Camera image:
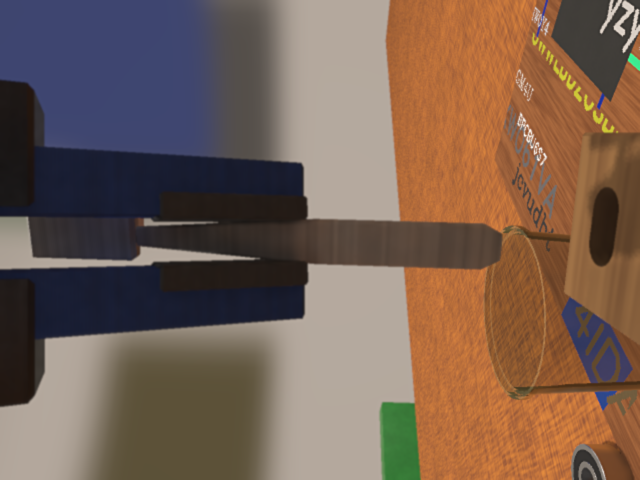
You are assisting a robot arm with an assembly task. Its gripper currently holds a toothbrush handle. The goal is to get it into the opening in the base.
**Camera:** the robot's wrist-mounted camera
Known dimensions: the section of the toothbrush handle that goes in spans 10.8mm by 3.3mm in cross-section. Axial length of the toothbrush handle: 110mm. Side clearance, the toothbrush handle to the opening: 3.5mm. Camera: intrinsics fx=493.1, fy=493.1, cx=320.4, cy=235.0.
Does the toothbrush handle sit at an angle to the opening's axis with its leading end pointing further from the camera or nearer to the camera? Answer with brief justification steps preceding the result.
If it were straight, the toothbrush handle would be seen about 72° from end-on
It's seen about 73° from end-on
Its back end leans 73 - 72 = 1° further from the camera, so its leading end points nearer to the camera
Answer: Nearer
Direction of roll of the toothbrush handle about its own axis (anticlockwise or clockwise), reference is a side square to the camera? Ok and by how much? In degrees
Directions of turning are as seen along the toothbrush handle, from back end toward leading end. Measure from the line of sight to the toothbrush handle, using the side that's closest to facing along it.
Clockwise, 14°
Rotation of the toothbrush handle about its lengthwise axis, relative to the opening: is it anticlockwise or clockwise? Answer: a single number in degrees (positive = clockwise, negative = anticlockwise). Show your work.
Across its leading end, its midline runs from (498, 260) to (501, 233)
Matched to the opening, that would run from (498, 261) to (501, 233)
So it's rolled about 2° clockwise
Answer: 2
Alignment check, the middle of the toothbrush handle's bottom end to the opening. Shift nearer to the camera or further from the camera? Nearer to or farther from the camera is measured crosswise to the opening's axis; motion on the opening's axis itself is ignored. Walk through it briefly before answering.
Leading end at (500, 247), opening at (603, 227)
Gap along the axis ≈ 22.0 mm
Pushed straight in, it lands at (598, 249)
Its miss has a component of 3.7 px further from the camera
Scale that way ≈ 2.42 px/mm
Offset = 3.7 / 2.42 = 1.5 mm
Answer: Nearer
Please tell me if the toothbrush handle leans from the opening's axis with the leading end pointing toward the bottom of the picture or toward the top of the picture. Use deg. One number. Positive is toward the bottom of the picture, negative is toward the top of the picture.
0
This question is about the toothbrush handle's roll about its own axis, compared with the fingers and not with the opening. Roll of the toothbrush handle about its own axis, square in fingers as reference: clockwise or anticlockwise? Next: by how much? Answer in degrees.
Clockwise, 14°
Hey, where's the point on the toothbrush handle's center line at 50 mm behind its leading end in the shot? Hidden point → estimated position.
(280, 240)
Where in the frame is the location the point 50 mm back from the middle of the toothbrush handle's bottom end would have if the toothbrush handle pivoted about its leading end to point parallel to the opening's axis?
(279, 242)
